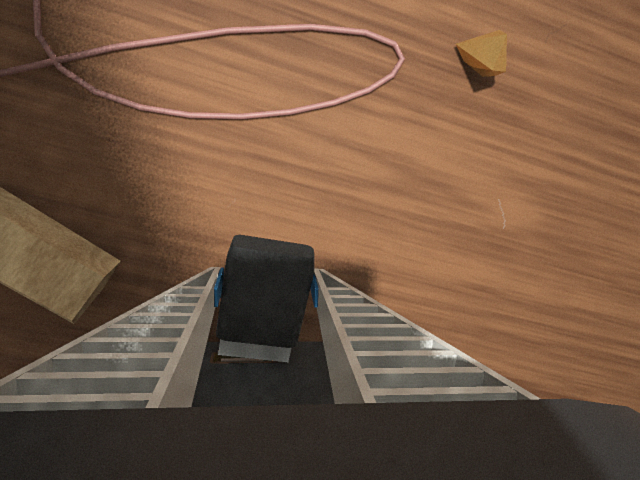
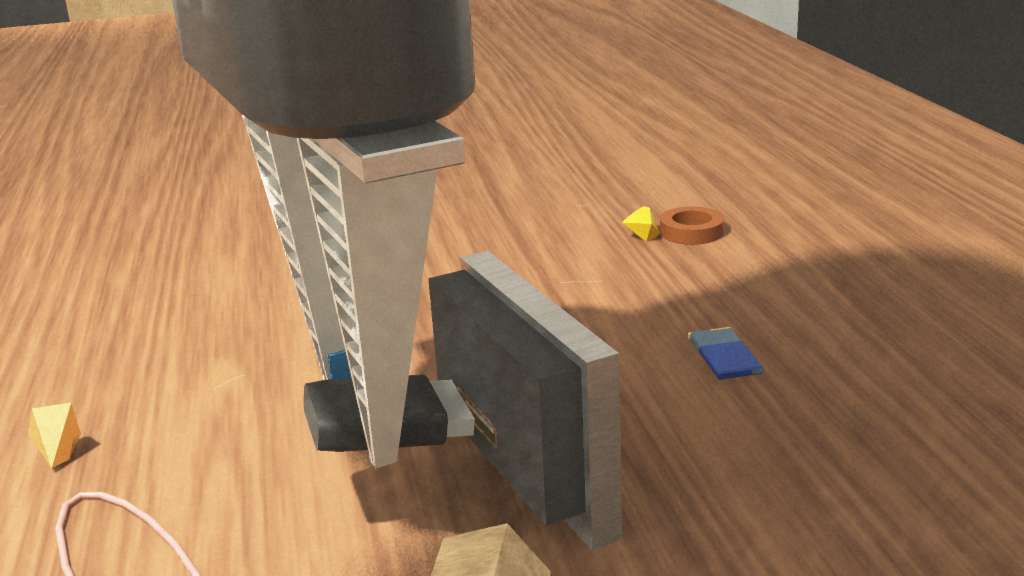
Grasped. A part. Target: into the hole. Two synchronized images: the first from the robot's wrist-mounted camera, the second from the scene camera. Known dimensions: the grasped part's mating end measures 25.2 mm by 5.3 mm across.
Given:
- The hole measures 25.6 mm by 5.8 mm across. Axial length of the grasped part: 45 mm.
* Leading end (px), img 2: (462, 406)
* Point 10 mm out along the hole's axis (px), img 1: (248, 333)
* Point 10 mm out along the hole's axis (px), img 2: (445, 426)
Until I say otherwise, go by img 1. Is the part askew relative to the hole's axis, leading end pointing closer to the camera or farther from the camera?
Farther
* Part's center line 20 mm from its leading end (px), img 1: (262, 308)
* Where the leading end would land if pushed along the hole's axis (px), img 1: (253, 362)
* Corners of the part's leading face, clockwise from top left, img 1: (219, 345), (287, 353), (288, 362), (217, 355)
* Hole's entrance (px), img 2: (476, 416)
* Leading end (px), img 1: (253, 354)
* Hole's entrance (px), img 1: (248, 357)
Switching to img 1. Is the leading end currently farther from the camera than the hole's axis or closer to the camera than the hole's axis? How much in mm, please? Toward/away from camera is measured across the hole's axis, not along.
3.6 mm closer
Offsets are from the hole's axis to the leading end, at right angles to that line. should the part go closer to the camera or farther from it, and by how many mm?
farther from the camera, 3.6 mm
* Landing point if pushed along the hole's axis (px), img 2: (473, 403)
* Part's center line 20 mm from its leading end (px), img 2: (396, 410)
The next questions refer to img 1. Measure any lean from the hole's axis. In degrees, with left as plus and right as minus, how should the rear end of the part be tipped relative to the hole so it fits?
+7.6°
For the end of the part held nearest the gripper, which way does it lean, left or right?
right
